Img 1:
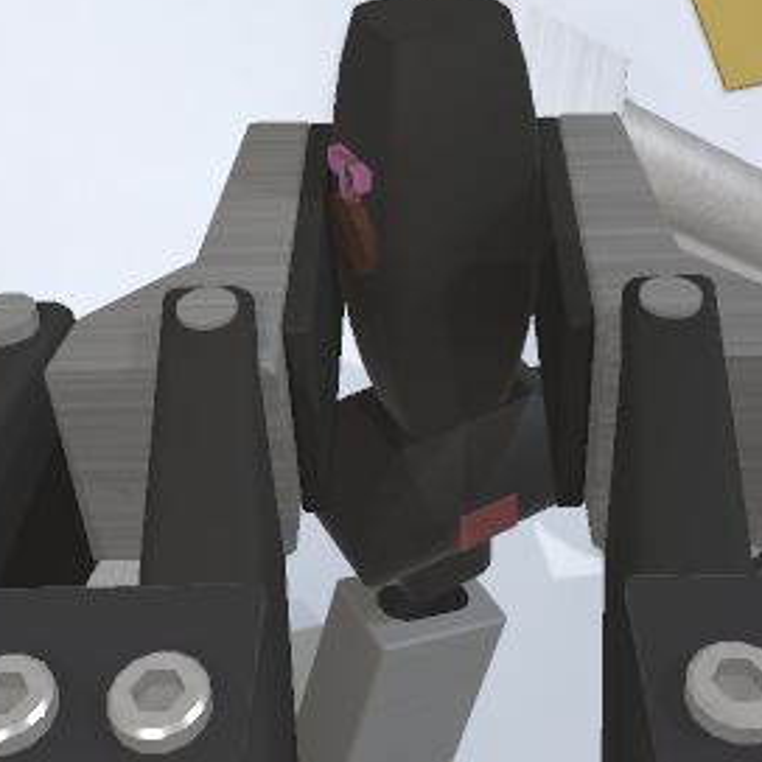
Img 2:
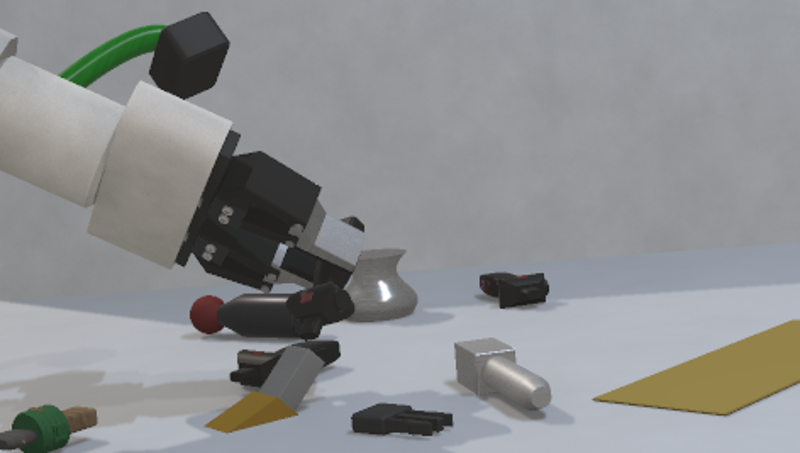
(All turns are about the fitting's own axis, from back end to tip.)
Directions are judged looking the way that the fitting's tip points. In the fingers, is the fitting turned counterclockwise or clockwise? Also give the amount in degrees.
Counterclockwise, 30°

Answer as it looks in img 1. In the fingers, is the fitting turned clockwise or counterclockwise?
Counterclockwise

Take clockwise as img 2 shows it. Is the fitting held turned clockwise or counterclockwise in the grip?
Clockwise

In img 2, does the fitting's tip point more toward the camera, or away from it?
Toward
